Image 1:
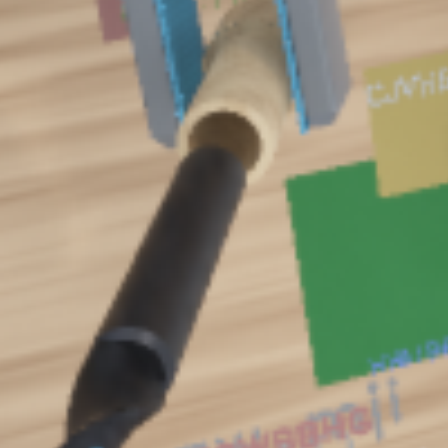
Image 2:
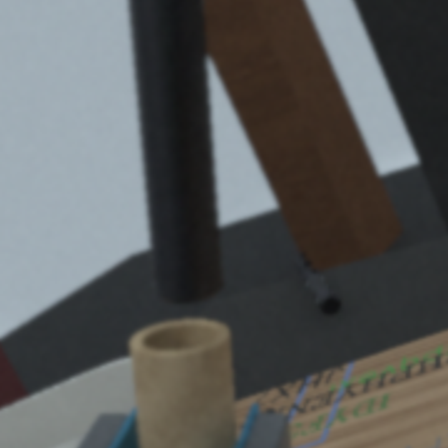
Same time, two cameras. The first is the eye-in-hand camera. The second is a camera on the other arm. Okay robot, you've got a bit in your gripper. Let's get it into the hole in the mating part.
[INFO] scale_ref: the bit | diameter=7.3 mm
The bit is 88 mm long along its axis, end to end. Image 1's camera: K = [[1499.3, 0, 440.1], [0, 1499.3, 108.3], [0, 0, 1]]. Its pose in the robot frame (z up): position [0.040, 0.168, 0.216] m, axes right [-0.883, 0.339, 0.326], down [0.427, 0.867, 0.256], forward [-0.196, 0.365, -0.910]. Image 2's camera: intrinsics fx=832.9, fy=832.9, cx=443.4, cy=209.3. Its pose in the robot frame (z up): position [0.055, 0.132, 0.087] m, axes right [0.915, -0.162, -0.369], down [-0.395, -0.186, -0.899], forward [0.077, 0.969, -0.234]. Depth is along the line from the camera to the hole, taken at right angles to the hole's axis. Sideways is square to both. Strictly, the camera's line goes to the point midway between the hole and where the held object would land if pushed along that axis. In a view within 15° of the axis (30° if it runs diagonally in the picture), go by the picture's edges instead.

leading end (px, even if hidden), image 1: [213, 174]
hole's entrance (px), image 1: [225, 145]
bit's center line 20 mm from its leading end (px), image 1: [176, 261]
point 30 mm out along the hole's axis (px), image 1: [169, 274]
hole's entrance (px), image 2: [180, 336]
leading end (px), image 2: [189, 294]
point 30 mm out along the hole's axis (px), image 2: [156, 57]
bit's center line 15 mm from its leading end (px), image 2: [178, 159]
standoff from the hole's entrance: 4.3 mm
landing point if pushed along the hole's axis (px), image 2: [192, 331]
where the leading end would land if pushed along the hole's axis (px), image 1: [219, 158]
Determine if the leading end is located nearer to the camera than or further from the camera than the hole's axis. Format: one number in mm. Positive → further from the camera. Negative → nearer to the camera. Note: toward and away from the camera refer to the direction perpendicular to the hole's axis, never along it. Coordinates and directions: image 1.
+1.7
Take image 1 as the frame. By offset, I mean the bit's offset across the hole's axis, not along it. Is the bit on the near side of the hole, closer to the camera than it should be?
No
